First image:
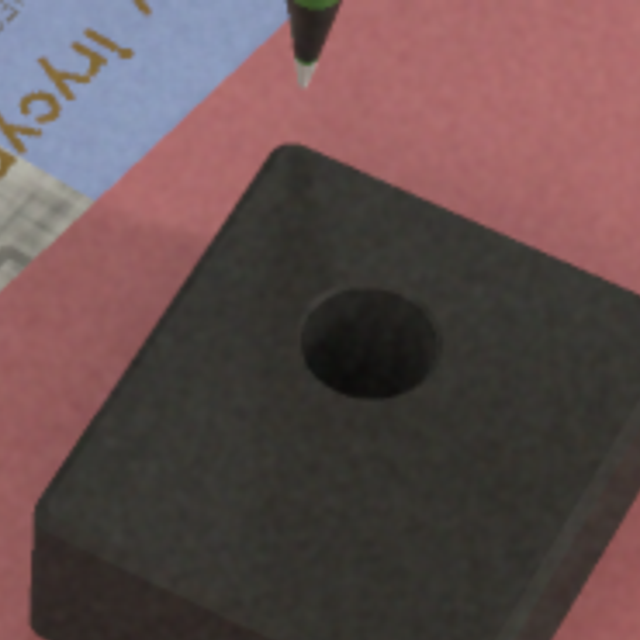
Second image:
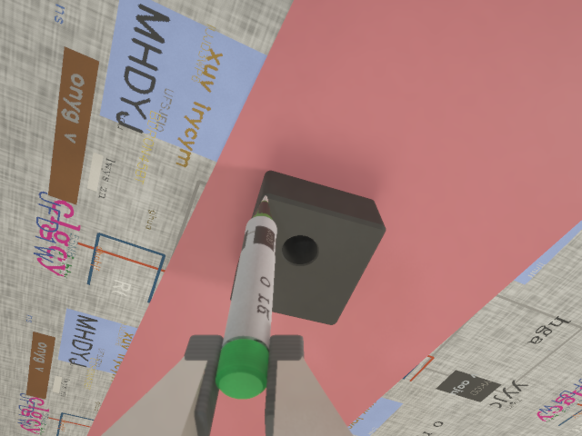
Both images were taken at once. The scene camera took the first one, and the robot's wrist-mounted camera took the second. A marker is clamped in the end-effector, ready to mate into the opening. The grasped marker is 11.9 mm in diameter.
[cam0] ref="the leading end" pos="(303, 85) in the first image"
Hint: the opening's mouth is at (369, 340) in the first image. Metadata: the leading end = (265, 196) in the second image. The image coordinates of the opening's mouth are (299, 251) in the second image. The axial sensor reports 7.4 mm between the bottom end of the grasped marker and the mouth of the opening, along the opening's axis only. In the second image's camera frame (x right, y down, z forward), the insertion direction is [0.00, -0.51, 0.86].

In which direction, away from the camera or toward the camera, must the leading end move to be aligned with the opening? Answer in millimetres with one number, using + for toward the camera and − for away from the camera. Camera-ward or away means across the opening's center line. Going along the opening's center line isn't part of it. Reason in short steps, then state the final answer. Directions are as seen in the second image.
The second image: leading end at (265, 196), opening at (299, 251)
The first image: leading end at (303, 85), opening at (369, 340)
Let g be the gap along the axis, d the offset away from the second image's camera, and s the offset to the right in the second image
s ≈ -17.2 mm
In the second image it looks -24.6 mm out along the axis: 0.59 g + 0.8 d + 0.06 s = -24.6
In the first image it looks 33.5 mm out along the axis: 0.58 g - 0.81 d - 0.06 s = 33.5
Solving: g = 7.3 mm, d = -34.9 mm
Answer: -34.9

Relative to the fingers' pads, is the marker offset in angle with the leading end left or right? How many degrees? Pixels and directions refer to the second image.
0°

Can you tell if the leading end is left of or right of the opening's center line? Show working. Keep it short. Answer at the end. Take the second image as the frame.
Leading end at (265, 196), opening at (299, 251)
Gap along the axis ≈ 7.4 mm
Pushed straight in, it lands at (266, 189)
Its miss has a component of 35.1 px left
Scale that way ≈ 2.04 px/mm
Offset = 35.1 / 2.04 = 17.2 mm
Answer: left
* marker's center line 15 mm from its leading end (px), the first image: (311, 16)
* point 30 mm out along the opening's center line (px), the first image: (389, 207)
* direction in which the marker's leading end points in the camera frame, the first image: [0.02, 0.49, 0.87]
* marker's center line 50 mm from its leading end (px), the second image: (256, 267)
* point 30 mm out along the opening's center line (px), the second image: (301, 291)
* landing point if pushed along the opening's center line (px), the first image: (298, 118)
